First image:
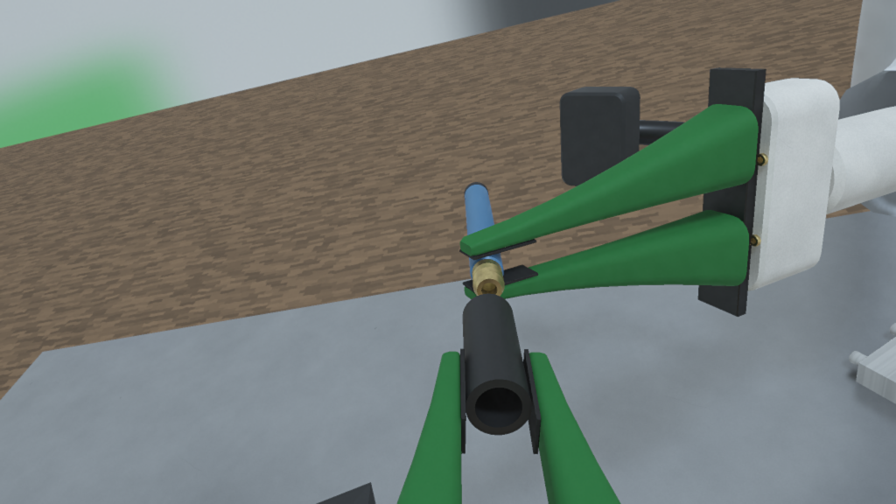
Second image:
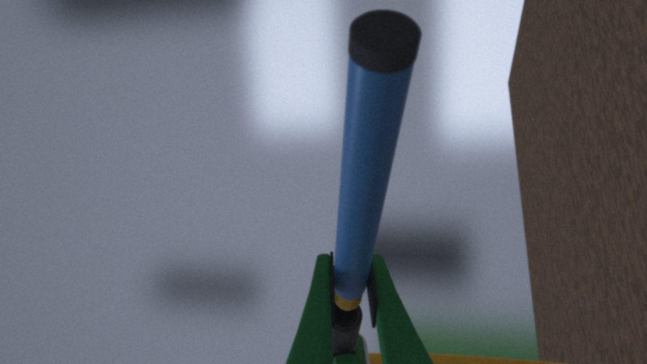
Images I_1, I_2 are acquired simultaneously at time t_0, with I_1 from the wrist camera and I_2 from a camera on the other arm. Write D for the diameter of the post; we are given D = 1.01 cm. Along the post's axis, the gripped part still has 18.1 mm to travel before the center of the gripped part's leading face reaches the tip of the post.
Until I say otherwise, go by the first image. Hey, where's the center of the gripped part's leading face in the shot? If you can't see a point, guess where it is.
(487, 316)
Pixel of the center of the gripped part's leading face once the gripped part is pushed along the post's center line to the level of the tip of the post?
(484, 290)
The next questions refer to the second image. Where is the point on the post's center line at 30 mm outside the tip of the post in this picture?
(343, 327)
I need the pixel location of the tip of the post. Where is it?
(347, 300)
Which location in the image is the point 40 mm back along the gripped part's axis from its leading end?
(340, 344)
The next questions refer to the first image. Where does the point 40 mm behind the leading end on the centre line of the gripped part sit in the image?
(497, 396)
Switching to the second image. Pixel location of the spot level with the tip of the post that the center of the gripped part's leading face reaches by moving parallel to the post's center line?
(346, 296)
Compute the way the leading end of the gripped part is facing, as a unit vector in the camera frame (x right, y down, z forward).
[0.01, -0.60, -0.80]
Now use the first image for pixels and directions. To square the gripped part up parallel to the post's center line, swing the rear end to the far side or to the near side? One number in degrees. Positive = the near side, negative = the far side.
0.0
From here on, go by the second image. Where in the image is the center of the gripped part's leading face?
(344, 314)
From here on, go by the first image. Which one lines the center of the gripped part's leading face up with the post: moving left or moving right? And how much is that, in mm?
right, 1.5 mm
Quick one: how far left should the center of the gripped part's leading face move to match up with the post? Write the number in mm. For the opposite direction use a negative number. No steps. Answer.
-1.5
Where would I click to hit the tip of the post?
(489, 290)
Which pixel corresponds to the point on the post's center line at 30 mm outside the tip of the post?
(495, 336)
